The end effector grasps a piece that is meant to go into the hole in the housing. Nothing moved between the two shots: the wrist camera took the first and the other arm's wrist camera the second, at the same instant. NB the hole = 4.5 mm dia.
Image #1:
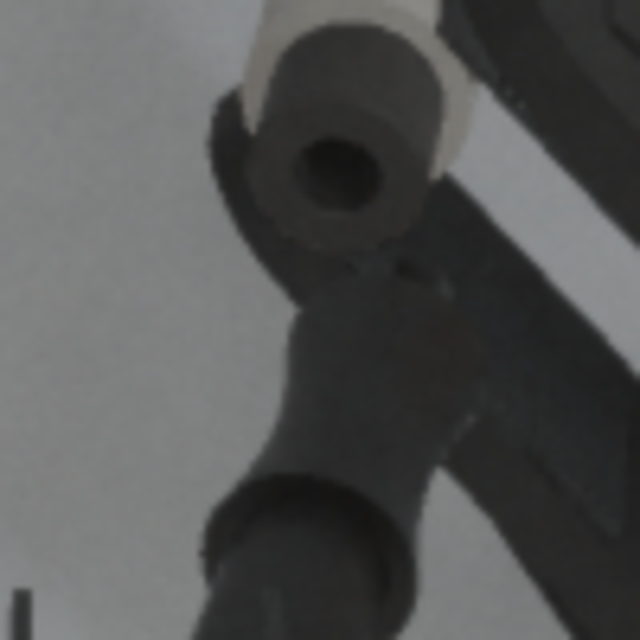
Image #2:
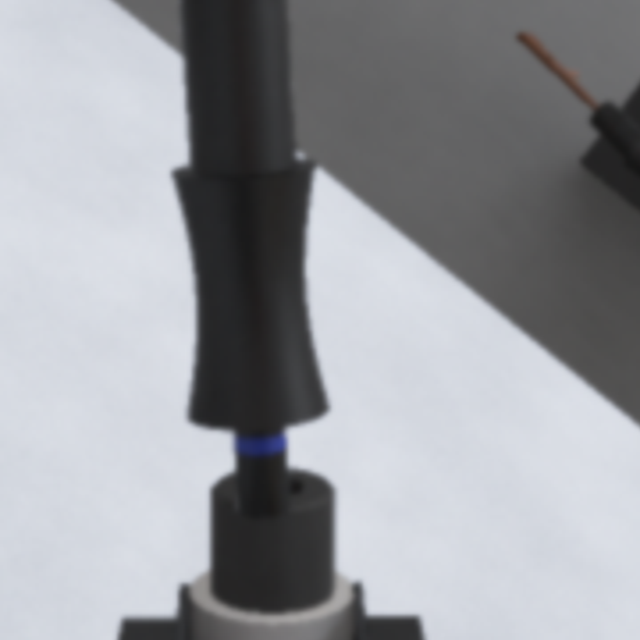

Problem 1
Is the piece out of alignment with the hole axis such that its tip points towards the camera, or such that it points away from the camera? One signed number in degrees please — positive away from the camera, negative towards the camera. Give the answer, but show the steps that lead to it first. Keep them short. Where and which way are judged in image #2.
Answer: If it were straight, the piece would be seen about 69° from end-on
It's seen about 73° from end-on
Its back end leans 73 - 69 = 4° away from the camera, so its tip points towards the camera
Answer: -4
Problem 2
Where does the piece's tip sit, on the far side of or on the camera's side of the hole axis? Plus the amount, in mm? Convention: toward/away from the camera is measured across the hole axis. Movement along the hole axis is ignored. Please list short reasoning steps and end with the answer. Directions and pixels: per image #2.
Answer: Image #2: tip at (264, 510), hole at (273, 485)
Image #1: tip at (415, 288), hole at (337, 177)
Let g be the gap along the axis, d the offset away from image #2's camera, and s the offset to the right in image #2
s ≈ -0.7 mm
In image #2 it looks -1.8 mm out along the axis: 0.94 g + 0.34 d = -1.8
In image #1 it looks 5.4 mm across the axis (right is positive): -0.79 d + 0.61 s = 5.4
Solving: g = 0.8 mm, d = -7.4 mm
Answer: 7.4 mm to the camera's side
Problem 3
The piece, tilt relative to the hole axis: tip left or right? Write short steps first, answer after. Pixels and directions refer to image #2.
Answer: Tip at (264, 510)
30 mm back along its center line: (239, 106)
If it were straight, that would be at (268, 109)
The difference has a component of 29.0 px left
At about 13.93 px/mm, that's 29.0 / 13.93 = 2.1 mm
Its back end leans asin(2.1 / 30) = 4° that way, so its tip points right
Answer: Right
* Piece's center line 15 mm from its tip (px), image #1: (355, 445)
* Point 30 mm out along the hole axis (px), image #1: (256, 507)
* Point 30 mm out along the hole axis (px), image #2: (277, 102)
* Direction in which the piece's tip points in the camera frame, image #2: [0.06, 0.99, 0.10]
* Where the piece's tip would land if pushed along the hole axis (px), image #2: (264, 520)
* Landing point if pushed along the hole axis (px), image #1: (416, 281)
